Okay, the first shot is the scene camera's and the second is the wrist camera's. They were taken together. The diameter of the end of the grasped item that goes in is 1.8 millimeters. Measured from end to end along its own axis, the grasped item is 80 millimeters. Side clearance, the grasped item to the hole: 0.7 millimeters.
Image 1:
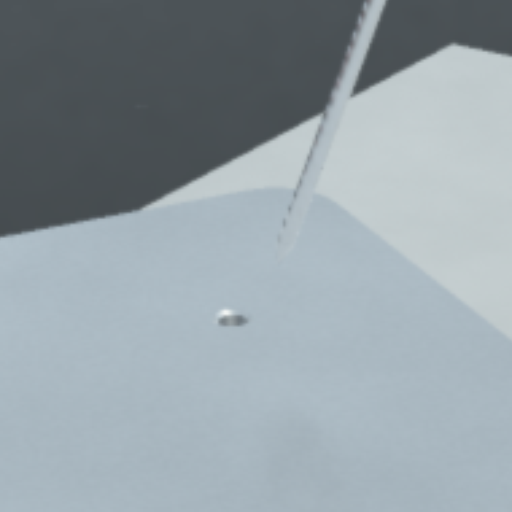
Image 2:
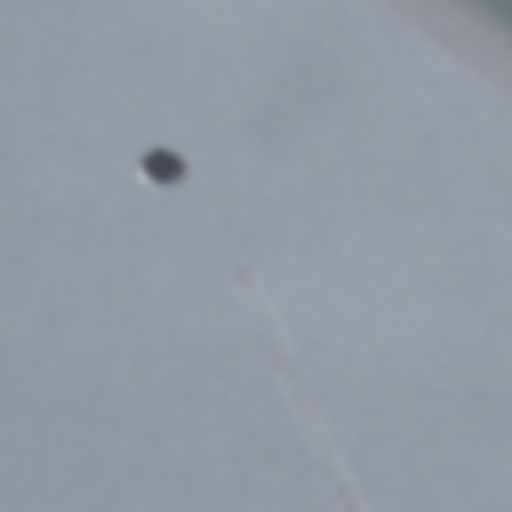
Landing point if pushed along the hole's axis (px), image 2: (247, 202)
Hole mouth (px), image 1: (232, 317)
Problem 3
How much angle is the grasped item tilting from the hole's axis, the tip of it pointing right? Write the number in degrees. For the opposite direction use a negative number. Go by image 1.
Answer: -17.7
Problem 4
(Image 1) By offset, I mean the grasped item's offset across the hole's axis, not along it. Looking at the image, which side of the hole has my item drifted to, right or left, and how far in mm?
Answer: Right, 4.8 mm
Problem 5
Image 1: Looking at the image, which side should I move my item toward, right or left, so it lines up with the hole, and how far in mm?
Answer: Left, 4.8 mm
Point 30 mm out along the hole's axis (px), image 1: (226, 54)
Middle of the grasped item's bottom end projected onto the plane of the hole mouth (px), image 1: (278, 341)
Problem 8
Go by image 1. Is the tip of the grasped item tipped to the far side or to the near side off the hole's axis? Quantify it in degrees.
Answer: Far side, 9.1 degrees
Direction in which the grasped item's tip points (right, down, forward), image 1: [-0.27, 0.82, 0.51]
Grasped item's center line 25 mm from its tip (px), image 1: (353, 61)
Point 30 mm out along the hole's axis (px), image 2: (116, 388)
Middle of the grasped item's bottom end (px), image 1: (277, 264)
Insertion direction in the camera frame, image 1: [0.03, 0.92, 0.38]
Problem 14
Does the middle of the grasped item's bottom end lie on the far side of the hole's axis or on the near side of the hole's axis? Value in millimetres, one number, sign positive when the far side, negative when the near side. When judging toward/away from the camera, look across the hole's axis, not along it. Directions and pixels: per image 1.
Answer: -5.9
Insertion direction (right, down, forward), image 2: [0.02, -0.65, 0.76]
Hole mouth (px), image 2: (161, 170)
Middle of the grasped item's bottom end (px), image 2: (237, 263)
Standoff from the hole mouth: 8.9 mm
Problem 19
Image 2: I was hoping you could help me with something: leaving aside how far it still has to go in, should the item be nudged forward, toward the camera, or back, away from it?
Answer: forward
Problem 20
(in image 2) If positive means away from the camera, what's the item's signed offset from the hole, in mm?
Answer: +1.5 mm
